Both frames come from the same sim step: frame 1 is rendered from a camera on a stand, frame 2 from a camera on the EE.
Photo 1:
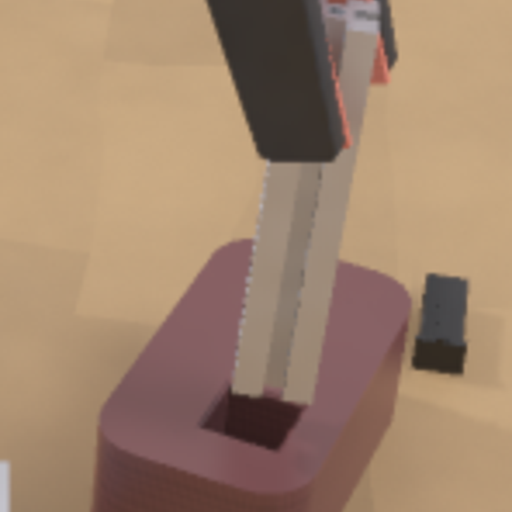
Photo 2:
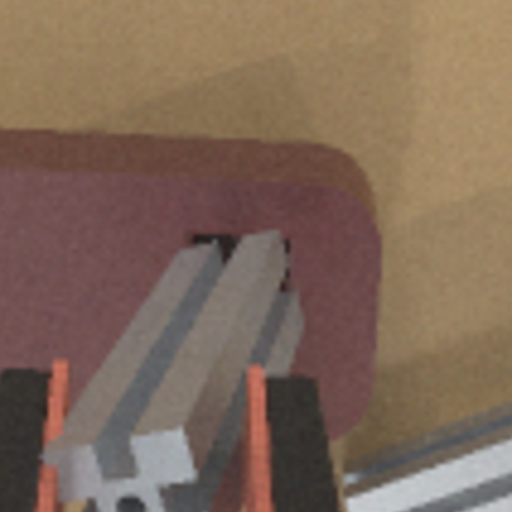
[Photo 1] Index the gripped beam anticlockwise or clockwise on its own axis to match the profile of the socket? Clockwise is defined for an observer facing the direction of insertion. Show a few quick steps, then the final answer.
Across its leading end, its midline runs from (233, 371) to (312, 383)
Matched to the socket, that would run from (236, 365) to (310, 389)
So it's rolled about 17° anticlockwise
So: Clockwise
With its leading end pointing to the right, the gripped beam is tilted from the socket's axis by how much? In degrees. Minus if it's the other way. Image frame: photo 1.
-2
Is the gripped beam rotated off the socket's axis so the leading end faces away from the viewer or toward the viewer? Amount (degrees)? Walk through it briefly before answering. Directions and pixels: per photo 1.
Leading end at (273, 377)
50 mm back along its center line: (314, 141)
If it were straight, that would be at (302, 153)
The difference has a component of 15.2 px away from the viewer
At about 2.93 px/mm, that's 15.2 / 2.93 = 5.2 mm
Its back end leans asin(5.2 / 50) = 6° that way, so its leading end points toward the viewer
So: Toward, 6°
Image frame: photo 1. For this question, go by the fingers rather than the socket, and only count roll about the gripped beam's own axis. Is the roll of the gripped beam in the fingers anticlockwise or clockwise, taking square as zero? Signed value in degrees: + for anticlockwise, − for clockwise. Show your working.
Across its leading end, its midline runs from (233, 371) to (312, 383)
Square in the fingers, that would run from (236, 366) to (310, 389)
So it's rolled about 17° anticlockwise
So: 17
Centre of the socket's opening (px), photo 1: (253, 414)
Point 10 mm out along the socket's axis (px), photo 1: (258, 372)
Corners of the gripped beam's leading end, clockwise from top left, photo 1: (236, 351), (313, 363), (311, 404), (231, 392)
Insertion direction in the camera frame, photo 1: [-0.09, 0.85, 0.52]
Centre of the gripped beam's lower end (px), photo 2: (242, 287)
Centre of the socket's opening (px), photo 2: (238, 285)
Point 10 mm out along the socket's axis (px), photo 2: (235, 305)
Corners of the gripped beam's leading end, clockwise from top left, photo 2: (180, 249), (279, 228), (304, 324), (207, 343)
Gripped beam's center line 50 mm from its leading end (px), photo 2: (178, 414)
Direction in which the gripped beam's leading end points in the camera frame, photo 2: [0.19, -0.26, 0.95]
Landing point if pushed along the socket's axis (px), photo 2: (245, 265)
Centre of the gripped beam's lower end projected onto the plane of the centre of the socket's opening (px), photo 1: (267, 422)
